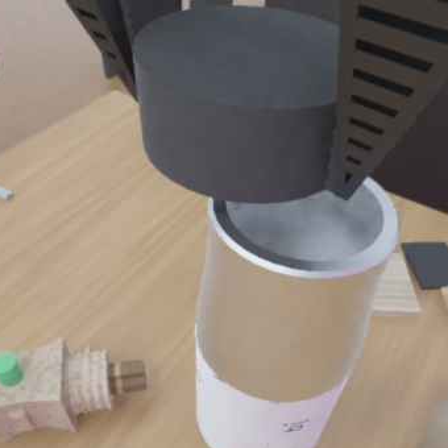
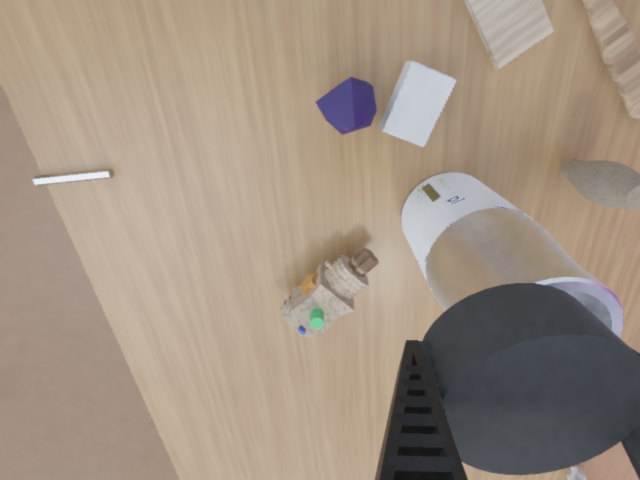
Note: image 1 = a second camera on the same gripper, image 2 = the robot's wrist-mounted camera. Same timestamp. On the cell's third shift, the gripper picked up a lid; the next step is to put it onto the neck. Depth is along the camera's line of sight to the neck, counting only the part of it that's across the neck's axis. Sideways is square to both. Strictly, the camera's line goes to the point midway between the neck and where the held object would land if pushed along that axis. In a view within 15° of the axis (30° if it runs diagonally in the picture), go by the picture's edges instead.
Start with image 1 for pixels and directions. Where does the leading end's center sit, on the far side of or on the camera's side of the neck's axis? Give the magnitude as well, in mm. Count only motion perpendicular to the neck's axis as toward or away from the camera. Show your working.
Image 1: leading end at (248, 139), neck at (305, 205)
Image 2: leading end at (502, 353), neck at (548, 339)
Let g be the gap along the axis, d the offset away from image 1's camera, and s the offset to the right in image 1
s ≈ -17.5 mm
In image 1 it looks 13.8 mm out along the axis: 0.81 g + 0.59 d + 0.05 s = 13.8
In image 2 it looks -2.9 mm out along the axis: 0.77 g - 0.61 d + 0.17 s = -2.9
Solving: g = 9.5 mm, d = 11.9 mm
Answer: 11.9 mm to the far side
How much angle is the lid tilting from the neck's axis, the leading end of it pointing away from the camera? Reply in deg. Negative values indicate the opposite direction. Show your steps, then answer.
If it were straight, the lid would be seen about 60° from end-on
It's seen about 60° from end-on
Its back end leans 60 - 60 = 0°
Answer: 0
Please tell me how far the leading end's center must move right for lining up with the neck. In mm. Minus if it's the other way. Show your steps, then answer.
Leading end at (248, 139), neck at (305, 205)
Gap along the axis ≈ 9.5 mm
Pushed straight on, it lands at (245, 170)
Its miss has a component of 64.0 px left
Scale that way ≈ 3.65 px/mm
Offset = 64.0 / 3.65 = 17.5 mm
Answer: 17.5
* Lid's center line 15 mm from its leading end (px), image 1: (253, 82)
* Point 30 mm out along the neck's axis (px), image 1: (330, 90)
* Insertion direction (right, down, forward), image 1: [-0.06, 0.62, 0.78]
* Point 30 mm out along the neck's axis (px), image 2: (611, 415)
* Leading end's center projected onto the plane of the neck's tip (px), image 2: (490, 333)
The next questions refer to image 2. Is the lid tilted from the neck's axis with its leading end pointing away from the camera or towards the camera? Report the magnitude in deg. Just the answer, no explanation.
0°
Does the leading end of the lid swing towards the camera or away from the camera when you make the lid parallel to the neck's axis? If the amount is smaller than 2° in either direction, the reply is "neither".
neither
